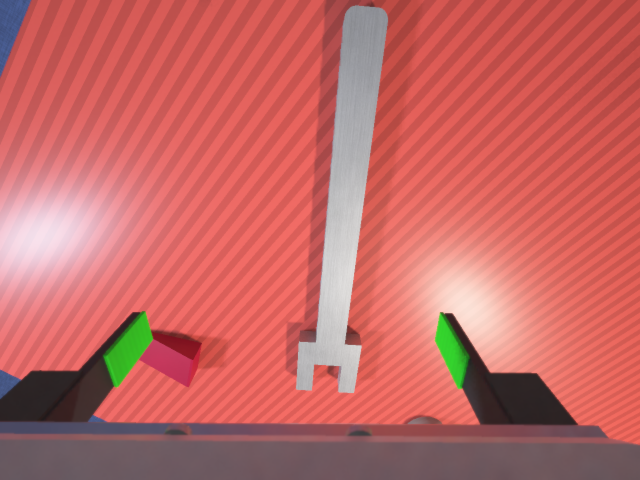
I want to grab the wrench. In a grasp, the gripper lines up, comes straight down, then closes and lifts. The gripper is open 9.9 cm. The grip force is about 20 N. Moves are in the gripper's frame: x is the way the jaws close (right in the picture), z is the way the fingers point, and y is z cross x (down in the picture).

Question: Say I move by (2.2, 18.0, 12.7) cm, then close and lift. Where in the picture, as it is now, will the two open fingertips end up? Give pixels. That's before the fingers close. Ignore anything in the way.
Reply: (282, 392) and (386, 393)

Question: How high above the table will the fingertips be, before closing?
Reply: 0.6 cm

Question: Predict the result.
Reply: The fingers miss it, and close on air.
